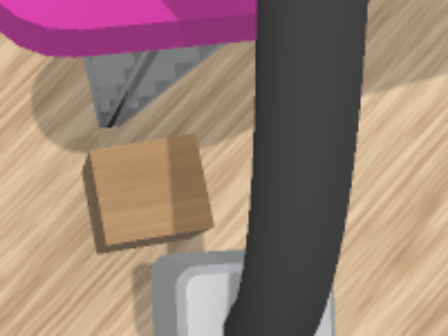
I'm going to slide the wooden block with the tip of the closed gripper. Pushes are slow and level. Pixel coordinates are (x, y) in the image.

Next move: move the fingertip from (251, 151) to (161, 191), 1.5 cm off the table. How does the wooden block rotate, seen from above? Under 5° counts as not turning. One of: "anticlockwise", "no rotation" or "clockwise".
no rotation
